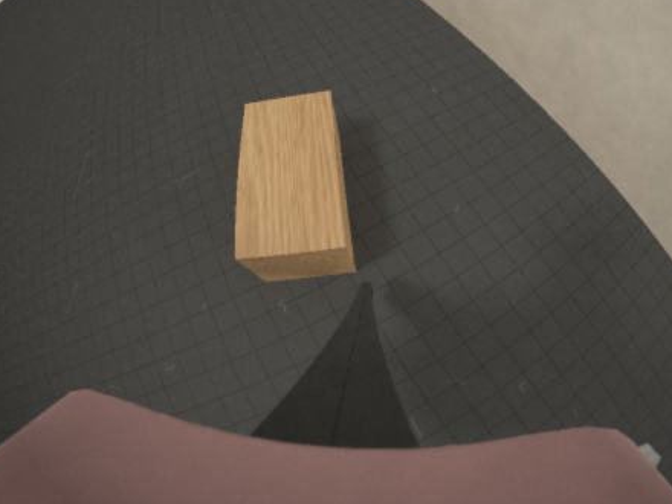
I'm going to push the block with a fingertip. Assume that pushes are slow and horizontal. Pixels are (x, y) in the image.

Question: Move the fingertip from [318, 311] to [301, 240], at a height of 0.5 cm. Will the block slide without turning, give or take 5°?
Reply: Yes.
